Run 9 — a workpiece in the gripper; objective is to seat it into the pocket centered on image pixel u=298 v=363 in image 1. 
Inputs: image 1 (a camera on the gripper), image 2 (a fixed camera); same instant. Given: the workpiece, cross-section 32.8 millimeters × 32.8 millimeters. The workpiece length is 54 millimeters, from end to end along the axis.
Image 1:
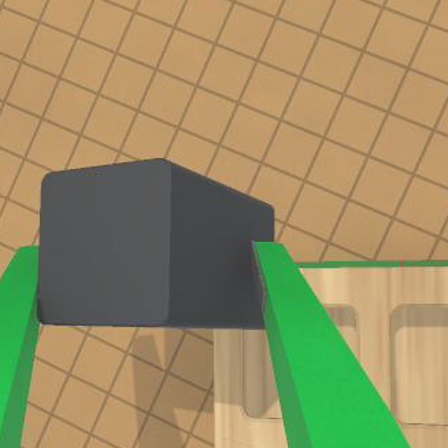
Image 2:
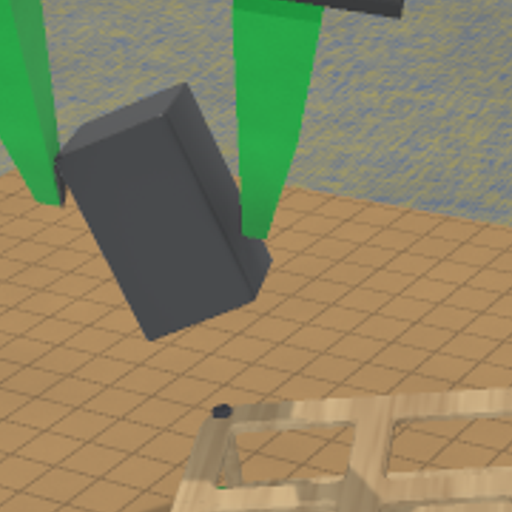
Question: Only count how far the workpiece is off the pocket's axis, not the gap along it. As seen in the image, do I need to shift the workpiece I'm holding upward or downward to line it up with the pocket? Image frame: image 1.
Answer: downward
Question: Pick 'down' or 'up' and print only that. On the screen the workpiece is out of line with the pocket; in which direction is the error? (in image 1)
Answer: up
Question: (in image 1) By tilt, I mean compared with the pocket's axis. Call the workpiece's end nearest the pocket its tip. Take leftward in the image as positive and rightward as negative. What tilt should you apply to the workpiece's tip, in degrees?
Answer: 17.6°
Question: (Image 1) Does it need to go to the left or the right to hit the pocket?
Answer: right
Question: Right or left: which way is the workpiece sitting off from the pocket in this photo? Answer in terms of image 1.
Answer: left
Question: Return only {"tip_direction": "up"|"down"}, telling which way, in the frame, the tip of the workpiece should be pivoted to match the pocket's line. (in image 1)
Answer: {"tip_direction": "up"}
